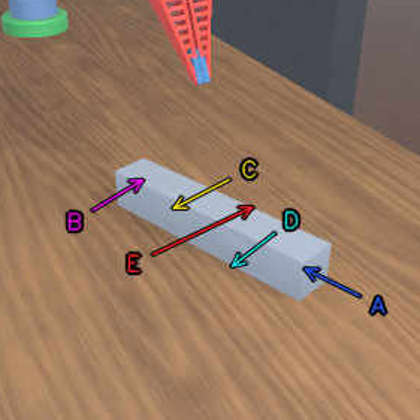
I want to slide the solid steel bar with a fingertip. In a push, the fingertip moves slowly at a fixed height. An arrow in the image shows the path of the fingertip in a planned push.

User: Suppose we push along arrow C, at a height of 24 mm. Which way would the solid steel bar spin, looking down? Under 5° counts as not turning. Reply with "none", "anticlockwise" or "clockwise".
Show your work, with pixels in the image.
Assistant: The push goes from (229, 179) to (173, 208).
In the image, it goes mostly left.
The center of mass is at (213, 222). Projected to the push's height, it's at (213, 213).
The push's line passes above the center of mass.
Pushing left, above the center of mass, turns it counterclockwise.
Answer: anticlockwise
